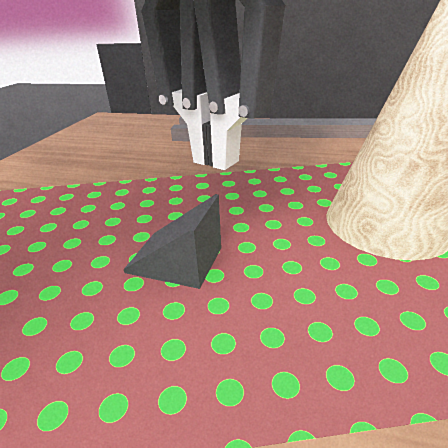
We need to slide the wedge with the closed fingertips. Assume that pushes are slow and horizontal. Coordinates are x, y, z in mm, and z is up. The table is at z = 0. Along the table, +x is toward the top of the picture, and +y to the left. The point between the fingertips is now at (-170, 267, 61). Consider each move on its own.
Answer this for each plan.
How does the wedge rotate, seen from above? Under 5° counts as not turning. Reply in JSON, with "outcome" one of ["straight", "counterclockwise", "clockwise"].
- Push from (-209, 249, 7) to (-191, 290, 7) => {"outcome": "clockwise"}
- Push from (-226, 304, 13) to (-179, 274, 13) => {"outcome": "counterclockwise"}
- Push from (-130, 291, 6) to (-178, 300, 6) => {"outcome": "counterclockwise"}
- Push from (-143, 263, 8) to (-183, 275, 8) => {"outcome": "clockwise"}
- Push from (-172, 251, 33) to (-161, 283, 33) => {"outcome": "counterclockwise"}
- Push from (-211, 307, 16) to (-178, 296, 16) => {"outcome": "clockwise"}
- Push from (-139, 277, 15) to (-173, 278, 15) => {"outcome": "clockwise"}
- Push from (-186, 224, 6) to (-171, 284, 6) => {"outcome": "counterclockwise"}
